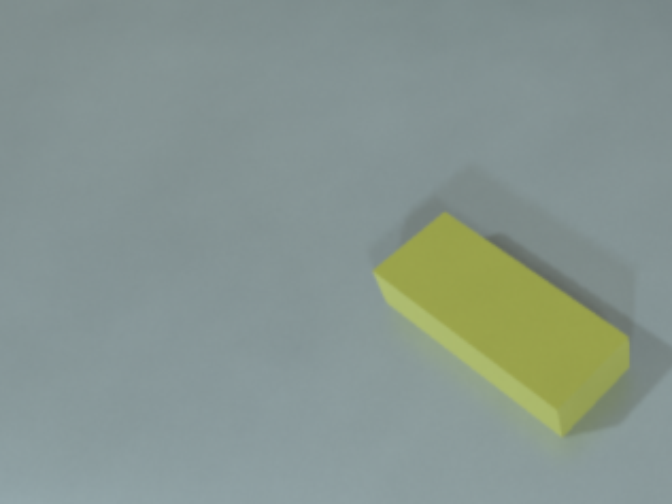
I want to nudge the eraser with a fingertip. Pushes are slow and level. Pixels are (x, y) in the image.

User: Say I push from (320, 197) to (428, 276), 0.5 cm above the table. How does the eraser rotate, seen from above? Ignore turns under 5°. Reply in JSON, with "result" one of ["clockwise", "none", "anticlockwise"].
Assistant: {"result": "none"}
